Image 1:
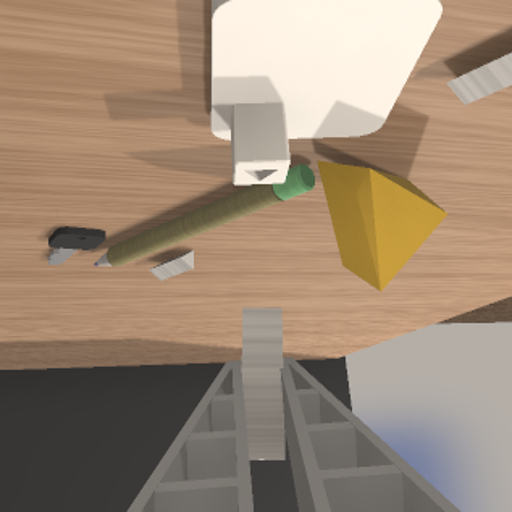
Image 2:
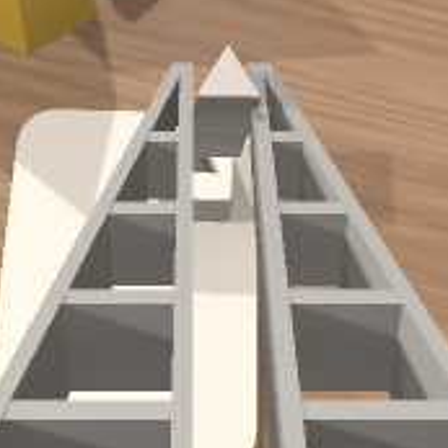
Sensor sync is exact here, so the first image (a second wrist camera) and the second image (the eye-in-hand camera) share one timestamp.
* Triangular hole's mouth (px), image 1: [260, 173]
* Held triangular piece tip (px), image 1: [261, 310]
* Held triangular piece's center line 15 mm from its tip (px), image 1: [262, 381]
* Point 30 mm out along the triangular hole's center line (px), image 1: [268, 285]
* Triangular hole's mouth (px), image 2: [196, 159]
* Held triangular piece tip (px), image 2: [212, 141]
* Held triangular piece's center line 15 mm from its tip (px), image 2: [220, 112]
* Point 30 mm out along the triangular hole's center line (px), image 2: [196, 108]
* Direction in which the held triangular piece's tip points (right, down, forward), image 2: [-0.06, 0.46, 0.89]
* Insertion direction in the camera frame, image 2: [0.00, 0.47, 0.88]
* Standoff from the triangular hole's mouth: 37.3 mm
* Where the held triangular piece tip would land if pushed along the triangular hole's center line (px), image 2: [209, 200]
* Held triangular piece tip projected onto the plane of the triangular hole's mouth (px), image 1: [252, 162]
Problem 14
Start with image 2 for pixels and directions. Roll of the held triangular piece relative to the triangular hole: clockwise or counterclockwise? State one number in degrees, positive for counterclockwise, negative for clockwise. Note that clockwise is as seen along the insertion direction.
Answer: 2
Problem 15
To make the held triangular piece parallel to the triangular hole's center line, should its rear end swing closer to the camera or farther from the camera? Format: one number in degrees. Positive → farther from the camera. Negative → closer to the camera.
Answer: 1
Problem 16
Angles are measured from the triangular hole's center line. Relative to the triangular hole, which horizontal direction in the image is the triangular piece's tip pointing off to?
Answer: Left
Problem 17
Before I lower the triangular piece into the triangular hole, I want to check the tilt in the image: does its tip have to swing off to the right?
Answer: Yes
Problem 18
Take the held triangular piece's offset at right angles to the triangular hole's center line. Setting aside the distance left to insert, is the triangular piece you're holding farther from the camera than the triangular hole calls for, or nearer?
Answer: Nearer
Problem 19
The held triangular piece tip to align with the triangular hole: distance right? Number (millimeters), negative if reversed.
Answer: -2.9
